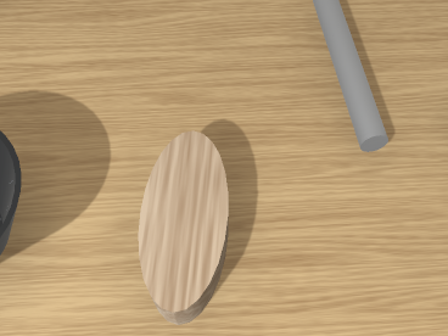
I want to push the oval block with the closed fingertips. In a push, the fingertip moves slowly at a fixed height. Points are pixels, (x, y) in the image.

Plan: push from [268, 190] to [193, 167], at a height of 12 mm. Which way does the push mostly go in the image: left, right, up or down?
left

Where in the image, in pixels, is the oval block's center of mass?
[186, 223]

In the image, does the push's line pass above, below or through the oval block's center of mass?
Above it

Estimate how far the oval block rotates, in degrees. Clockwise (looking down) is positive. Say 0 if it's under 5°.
-29
